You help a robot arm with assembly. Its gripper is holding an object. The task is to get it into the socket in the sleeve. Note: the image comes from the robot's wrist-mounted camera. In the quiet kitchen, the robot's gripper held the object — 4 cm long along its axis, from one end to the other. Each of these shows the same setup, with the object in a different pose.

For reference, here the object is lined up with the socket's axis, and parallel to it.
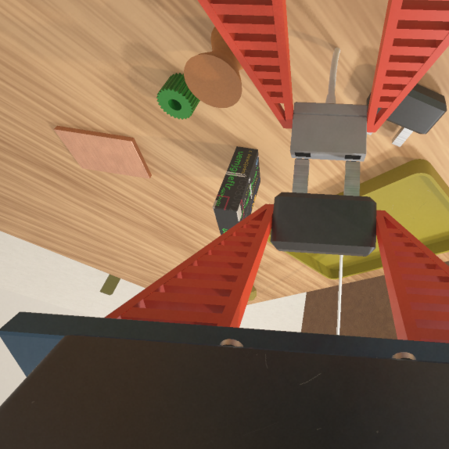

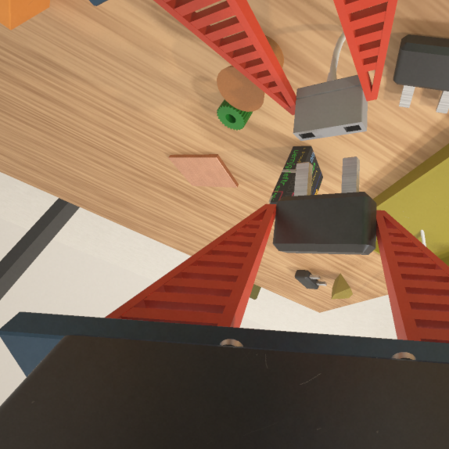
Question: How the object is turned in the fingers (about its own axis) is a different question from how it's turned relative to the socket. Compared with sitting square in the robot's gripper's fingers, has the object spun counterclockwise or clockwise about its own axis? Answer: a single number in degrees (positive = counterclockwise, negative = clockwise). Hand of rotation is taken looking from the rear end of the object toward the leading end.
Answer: 23
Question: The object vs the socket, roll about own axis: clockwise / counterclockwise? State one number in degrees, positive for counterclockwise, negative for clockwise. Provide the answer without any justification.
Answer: 0
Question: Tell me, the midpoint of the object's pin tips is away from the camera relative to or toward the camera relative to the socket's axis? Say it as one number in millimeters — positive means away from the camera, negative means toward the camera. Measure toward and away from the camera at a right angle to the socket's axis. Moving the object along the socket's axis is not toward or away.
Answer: 0.0
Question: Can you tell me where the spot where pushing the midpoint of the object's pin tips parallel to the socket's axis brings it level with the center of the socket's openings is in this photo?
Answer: (328, 132)

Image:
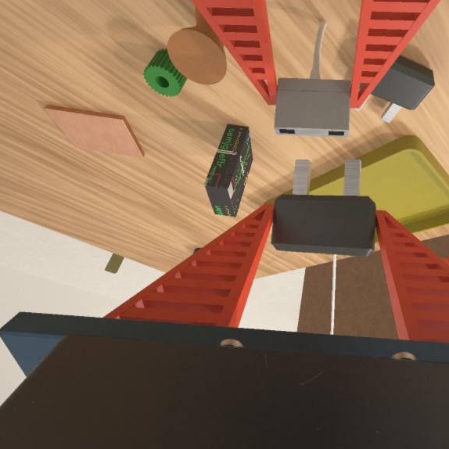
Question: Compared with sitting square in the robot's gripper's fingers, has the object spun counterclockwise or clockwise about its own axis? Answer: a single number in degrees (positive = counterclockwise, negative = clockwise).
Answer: 12
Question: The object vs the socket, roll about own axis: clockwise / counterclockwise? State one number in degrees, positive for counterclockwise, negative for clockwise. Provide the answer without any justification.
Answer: 12
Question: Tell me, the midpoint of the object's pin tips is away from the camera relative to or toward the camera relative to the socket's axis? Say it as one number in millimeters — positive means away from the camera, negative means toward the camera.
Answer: -1.6
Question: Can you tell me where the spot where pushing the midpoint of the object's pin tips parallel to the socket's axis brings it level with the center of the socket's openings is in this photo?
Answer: (329, 131)

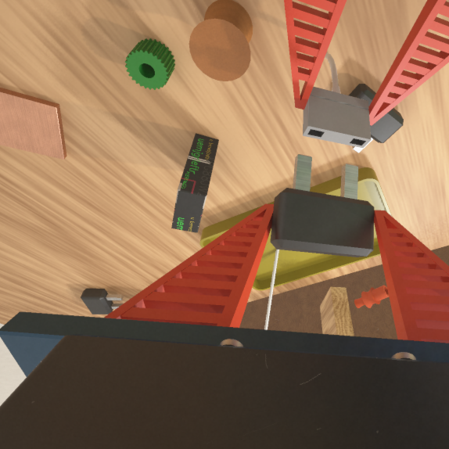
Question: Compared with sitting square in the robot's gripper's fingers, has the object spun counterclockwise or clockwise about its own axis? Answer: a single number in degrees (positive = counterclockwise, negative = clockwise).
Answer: -22
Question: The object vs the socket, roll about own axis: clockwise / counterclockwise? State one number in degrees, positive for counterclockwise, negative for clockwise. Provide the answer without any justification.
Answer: -1
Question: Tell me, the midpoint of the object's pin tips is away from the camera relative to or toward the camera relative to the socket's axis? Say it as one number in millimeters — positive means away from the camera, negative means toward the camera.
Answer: -8.5
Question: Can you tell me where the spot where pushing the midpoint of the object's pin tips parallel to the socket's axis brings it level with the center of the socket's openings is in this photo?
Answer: (327, 127)

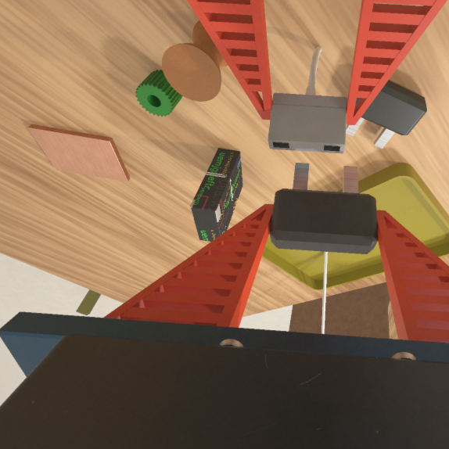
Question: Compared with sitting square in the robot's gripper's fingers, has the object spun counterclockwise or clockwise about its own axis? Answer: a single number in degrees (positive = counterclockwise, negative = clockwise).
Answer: -2
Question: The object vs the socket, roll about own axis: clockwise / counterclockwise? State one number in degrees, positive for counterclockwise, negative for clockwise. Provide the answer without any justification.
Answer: 0
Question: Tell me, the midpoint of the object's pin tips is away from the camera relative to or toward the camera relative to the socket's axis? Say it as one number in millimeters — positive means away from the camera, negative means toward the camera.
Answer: 9.9
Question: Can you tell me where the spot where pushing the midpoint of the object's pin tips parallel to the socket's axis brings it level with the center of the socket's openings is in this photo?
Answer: (326, 158)

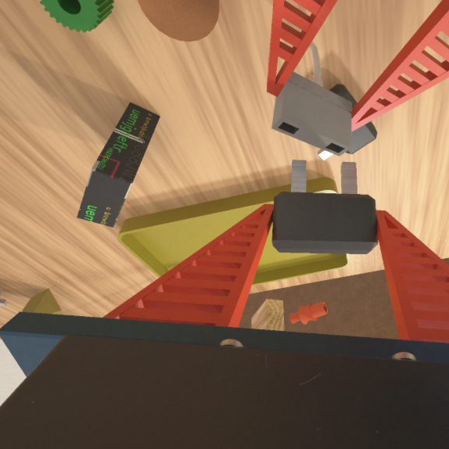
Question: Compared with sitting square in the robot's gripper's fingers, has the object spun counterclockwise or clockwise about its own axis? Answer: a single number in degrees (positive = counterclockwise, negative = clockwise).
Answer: -5
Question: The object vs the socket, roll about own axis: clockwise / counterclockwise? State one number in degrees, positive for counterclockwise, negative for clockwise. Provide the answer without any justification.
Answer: 29
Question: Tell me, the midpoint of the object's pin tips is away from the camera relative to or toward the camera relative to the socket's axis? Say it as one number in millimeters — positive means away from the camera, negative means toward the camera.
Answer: 16.4
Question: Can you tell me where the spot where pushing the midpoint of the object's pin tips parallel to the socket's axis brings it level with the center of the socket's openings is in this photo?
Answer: (323, 160)

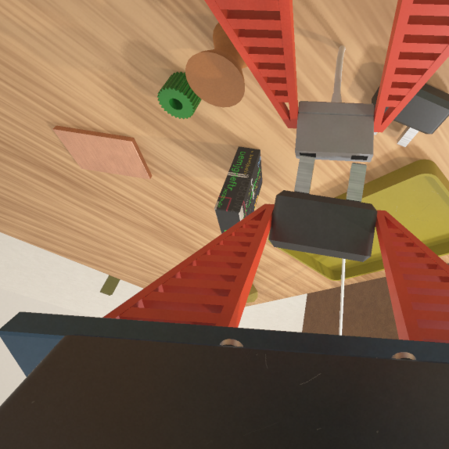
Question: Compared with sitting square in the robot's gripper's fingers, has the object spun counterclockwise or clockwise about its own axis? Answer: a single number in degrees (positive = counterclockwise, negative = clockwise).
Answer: 0
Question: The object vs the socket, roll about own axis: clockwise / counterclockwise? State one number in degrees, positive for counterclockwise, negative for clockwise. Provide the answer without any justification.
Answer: 0
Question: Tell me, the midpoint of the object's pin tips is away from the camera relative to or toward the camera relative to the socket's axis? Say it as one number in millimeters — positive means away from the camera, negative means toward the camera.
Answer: -0.1
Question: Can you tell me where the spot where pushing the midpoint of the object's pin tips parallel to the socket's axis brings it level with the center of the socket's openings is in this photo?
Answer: (333, 156)

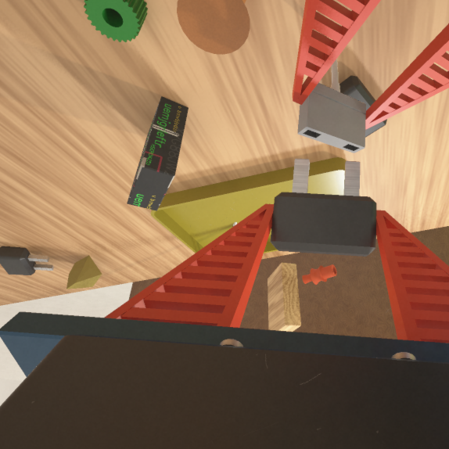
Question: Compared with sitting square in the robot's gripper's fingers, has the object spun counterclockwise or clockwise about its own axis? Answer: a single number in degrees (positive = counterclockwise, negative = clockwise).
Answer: 0
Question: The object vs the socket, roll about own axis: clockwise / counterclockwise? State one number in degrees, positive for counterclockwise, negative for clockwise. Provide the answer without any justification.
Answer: 33
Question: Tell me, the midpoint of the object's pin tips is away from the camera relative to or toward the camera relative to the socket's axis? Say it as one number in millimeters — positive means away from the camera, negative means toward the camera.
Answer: -4.2
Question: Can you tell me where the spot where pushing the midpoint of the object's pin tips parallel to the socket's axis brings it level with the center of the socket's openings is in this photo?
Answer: (328, 136)
